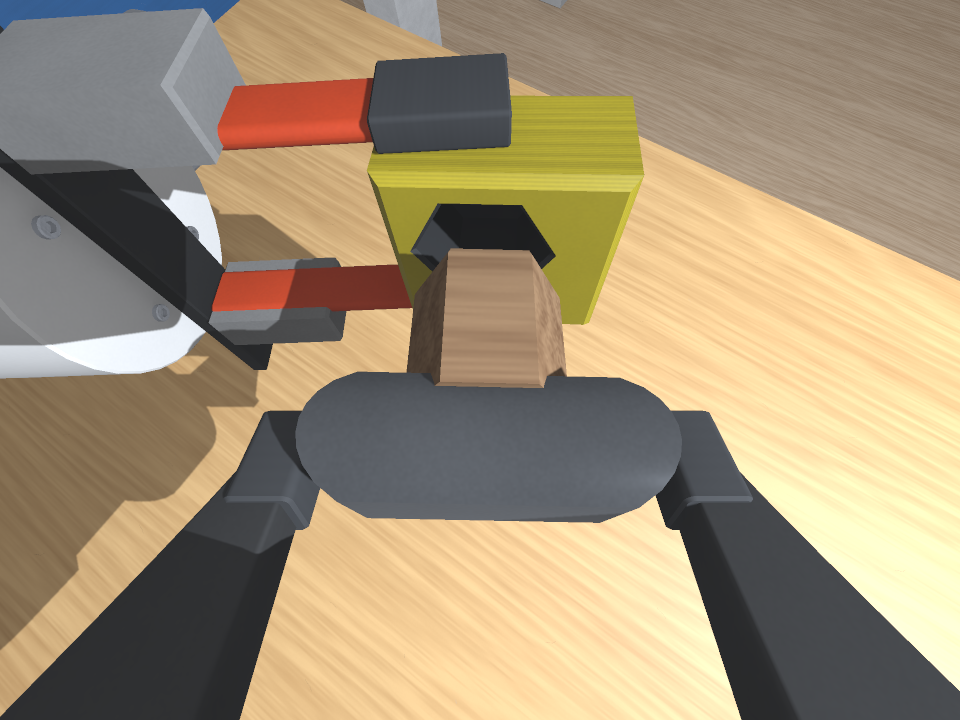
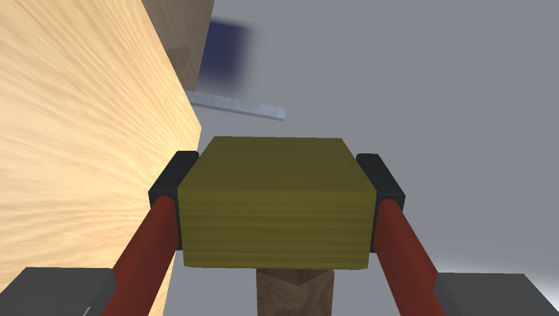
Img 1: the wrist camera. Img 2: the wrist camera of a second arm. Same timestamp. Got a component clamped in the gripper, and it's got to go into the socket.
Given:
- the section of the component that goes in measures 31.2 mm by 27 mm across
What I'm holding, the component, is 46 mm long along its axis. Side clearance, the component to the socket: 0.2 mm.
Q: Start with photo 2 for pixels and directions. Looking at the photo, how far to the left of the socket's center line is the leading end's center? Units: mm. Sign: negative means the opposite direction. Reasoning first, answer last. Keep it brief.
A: Leading end at [293, 256], socket at [292, 232]
Gap along the axis ≈ 10.9 mm
Pushed straight in, it lands at [294, 229]
Its miss has a component of 2.1 px right
Scale that way ≈ 2.87 px/mm
Offset = 2.1 / 2.87 = 0.7 mm
=> -0.7
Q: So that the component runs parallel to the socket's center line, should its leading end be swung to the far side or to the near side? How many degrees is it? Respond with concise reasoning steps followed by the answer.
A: Leading end at [293, 256]
20 mm back along its center line: [292, 298]
If it were straight, that would be at [291, 300]
The difference has a component of 2.4 px to the far side
At about 1.88 px/mm, that's 2.4 / 1.88 = 1.3 mm
Its tail end leans asin(1.3 / 20) = 4° that way, so its leading end points to the near side
=> far side, 4°
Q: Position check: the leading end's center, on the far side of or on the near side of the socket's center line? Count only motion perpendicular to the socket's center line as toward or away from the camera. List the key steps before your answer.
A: Photo 2: leading end at [293, 256], socket at [292, 232]
Photo 1: leading end at [487, 290], socket at [482, 253]
Let g be the gap along the axis, d the offset away from photo 2's camera, and s the offset to the right in photo 2
s ≈ 0.7 mm
In photo 2 it looks 8.3 mm out along the axis: 0.86 g - 0.52 d = 8.3
In photo 1 it looks 1.9 mm across the axis (right is positive): 0.99 d - 0.15 s = 1.9
Solving: g = 10.9 mm, d = 2.0 mm
=> far side
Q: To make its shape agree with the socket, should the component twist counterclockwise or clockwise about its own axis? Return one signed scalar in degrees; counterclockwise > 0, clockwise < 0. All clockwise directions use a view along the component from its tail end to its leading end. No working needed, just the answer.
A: +4
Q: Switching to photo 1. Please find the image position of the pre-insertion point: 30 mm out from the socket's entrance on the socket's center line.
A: [470, 371]
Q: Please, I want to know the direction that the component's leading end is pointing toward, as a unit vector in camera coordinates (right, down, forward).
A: [0.02, -0.88, 0.47]
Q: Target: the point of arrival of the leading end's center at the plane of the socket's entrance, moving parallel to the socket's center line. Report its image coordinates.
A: [490, 251]
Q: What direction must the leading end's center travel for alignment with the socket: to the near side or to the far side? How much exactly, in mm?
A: far side, 1.0 mm
